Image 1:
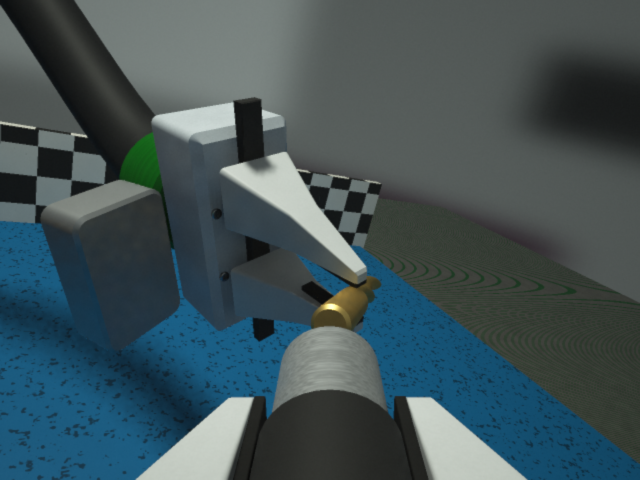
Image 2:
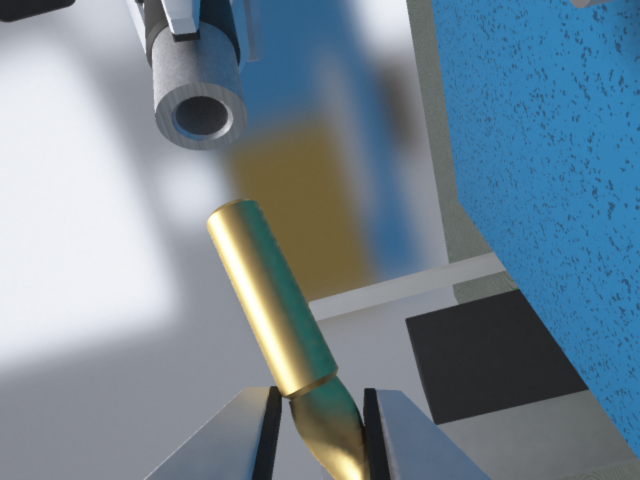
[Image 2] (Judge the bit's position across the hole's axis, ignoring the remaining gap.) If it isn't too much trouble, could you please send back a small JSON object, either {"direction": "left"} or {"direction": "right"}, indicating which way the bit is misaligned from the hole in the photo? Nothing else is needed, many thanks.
{"direction": "right"}

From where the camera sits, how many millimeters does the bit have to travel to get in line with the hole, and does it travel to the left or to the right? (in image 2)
4 mm, to the left

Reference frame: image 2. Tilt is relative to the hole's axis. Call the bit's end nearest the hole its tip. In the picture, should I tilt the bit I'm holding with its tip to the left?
No

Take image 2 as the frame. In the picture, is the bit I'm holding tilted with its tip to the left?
Yes

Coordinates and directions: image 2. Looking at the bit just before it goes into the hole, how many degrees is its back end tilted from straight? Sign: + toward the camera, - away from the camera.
-12°

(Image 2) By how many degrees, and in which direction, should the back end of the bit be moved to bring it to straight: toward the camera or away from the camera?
12°, toward the camera

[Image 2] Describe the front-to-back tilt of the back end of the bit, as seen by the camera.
Leaning away from the camera
